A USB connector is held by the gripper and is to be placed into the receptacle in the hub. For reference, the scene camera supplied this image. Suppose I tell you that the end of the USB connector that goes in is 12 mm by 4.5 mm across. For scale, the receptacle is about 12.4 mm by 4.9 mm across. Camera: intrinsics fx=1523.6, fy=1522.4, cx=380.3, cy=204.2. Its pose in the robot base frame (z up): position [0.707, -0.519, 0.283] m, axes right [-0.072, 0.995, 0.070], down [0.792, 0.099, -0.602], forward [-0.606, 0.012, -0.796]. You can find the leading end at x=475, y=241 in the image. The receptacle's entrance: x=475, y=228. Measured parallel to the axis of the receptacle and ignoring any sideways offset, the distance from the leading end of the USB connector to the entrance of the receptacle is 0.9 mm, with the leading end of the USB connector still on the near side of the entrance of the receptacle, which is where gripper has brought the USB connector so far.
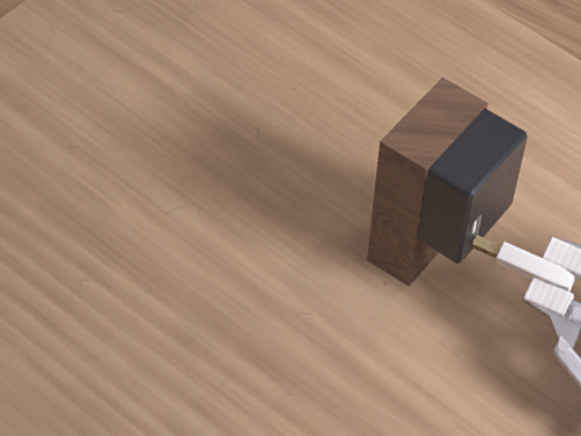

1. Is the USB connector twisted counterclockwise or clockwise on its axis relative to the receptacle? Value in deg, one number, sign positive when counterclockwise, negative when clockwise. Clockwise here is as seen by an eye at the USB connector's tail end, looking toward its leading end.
27
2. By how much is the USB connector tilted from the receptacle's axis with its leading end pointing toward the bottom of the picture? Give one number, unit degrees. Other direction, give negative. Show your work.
Leading end at x=475, y=241
30 mm back along its center line: x=539, y=269
If it were straight, that would be at x=533, y=277
The difference has a component of 9.2 px toward the top of the picture
At about 2.35 px/mm, that's 9.2 / 2.35 = 3.9 mm
Its tail end leans asin(3.9 / 30) = 7° that way, so its leading end points toward the bottom of the picture
Answer: 7
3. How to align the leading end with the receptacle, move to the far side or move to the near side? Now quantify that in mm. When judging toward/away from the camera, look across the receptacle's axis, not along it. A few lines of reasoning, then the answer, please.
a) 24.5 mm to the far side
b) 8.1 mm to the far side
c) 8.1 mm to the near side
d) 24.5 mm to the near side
Leading end at x=475, y=241, receptacle at x=475, y=228
Gap along the axis ≈ 0.9 mm
Pushed straight in, it lands at x=473, y=240
Its miss has a component of 4.7 px to the far side
Scale that way ≈ 0.58 px/mm
Offset = 4.7 / 0.58 = 8.1 mm
Answer: c
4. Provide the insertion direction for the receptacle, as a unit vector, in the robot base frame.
[-0.53, -0.85, 0.00]
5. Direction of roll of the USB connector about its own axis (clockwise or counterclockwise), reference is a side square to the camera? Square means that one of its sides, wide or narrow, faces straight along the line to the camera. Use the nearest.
Clockwise
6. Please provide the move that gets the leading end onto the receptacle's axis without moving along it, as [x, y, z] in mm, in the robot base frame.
[0.6, -0.4, 9.3]
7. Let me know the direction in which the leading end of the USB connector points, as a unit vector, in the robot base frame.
[-0.38, -0.93, 0.01]
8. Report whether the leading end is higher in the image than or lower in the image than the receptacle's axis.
Lower
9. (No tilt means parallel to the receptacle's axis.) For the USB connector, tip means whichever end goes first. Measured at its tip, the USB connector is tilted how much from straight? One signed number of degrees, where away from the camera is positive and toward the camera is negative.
-6°
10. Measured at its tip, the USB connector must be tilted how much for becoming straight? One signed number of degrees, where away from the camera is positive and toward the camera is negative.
+6°
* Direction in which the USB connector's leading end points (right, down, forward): [-0.89, -0.40, 0.21]
